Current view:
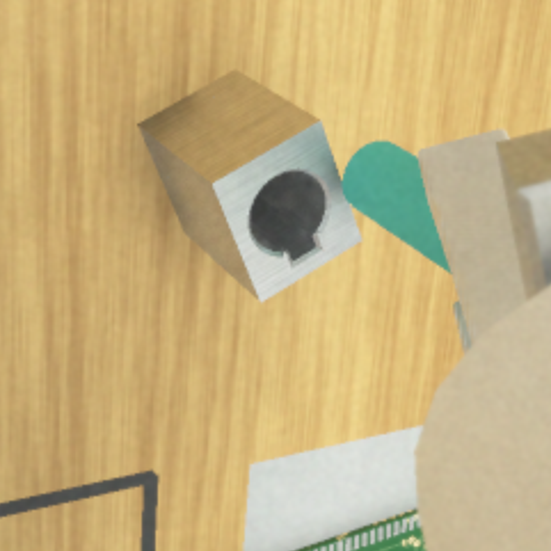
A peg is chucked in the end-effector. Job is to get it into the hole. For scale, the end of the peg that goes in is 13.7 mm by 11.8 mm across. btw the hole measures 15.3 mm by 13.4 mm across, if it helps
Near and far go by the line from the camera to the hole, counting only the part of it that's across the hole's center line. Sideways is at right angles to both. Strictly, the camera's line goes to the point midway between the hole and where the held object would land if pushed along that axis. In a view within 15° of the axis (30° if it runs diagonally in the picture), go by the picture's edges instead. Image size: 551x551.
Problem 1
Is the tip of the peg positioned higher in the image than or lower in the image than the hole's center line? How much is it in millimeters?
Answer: Higher, 12.1 mm
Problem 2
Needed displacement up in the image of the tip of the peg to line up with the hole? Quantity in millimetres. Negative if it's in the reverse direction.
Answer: -12.1
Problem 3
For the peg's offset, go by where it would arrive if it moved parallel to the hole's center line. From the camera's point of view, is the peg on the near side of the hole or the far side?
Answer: The far side.
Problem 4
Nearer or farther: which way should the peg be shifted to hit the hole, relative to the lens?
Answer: Nearer
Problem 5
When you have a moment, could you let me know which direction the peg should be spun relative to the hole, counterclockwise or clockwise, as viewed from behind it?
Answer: Counterclockwise
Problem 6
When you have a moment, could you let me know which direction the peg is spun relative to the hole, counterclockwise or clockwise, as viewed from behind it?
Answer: Clockwise
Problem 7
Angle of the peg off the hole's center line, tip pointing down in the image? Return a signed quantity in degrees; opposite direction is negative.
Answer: 0
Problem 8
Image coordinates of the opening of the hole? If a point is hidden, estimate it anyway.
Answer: (290, 213)
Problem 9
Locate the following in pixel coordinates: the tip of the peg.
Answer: (372, 174)
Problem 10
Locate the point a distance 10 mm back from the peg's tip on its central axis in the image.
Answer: (407, 197)
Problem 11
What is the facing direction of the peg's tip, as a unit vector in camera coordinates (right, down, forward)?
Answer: [-0.43, -0.36, 0.83]
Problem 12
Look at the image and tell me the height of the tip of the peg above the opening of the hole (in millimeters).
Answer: 1.4 mm
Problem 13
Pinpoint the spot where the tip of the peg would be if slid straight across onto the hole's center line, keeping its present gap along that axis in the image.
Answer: (294, 216)
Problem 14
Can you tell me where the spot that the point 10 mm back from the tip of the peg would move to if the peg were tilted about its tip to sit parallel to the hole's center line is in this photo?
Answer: (407, 197)
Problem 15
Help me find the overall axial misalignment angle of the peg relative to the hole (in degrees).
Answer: 0°
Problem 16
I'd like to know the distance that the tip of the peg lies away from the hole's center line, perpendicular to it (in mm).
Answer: 14.4 mm
